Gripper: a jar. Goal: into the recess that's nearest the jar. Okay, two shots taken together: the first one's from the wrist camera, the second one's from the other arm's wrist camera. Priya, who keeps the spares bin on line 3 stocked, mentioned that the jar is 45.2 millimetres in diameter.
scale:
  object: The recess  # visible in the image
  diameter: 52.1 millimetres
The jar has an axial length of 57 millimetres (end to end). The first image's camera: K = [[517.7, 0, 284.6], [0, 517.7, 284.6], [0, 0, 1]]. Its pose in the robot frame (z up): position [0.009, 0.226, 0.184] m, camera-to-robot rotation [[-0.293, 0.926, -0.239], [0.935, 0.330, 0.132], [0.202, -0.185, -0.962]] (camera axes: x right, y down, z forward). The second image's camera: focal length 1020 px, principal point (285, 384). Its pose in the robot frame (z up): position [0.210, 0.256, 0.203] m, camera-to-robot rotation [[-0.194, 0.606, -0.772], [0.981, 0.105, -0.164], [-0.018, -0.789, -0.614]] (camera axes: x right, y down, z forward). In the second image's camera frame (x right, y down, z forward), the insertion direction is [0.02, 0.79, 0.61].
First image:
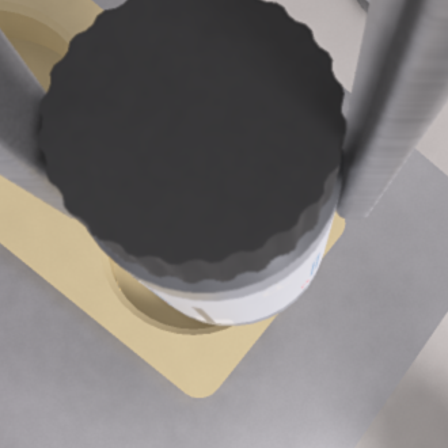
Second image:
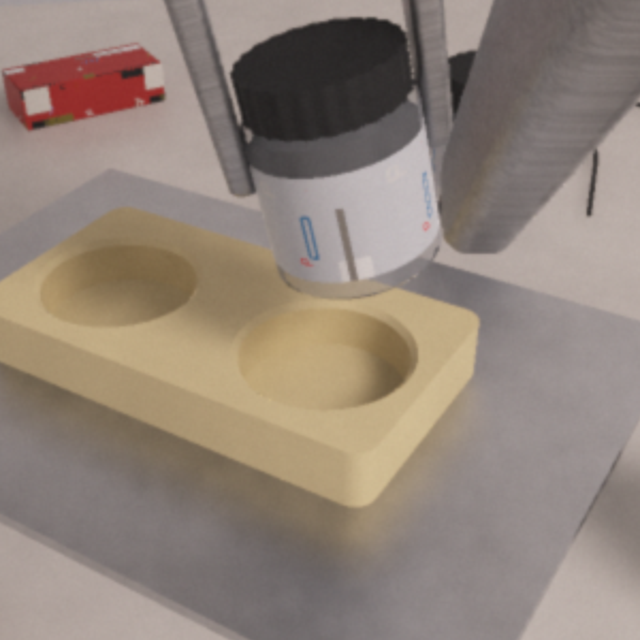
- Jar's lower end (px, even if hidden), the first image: (233, 236)
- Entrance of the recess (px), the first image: (194, 245)
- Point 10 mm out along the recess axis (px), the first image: (195, 236)
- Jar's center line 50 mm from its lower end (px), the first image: (201, 140)
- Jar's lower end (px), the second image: (359, 255)
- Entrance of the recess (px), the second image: (324, 350)
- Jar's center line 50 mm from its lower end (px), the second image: (323, 82)
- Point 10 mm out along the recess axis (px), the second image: (324, 323)
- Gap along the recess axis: 36 mm
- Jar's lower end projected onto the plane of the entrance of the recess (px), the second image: (356, 361)
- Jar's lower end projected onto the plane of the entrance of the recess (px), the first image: (221, 268)

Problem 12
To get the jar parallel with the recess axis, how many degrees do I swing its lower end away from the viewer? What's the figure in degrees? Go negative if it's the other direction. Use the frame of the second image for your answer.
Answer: -1.1

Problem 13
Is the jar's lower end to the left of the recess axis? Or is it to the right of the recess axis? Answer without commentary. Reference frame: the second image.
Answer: Right

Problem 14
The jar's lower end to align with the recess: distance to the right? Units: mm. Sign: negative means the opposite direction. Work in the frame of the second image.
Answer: -10

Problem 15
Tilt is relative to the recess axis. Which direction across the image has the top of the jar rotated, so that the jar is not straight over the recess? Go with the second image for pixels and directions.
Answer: Left

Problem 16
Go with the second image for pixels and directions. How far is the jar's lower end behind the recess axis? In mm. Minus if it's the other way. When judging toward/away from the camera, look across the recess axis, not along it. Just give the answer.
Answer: -5
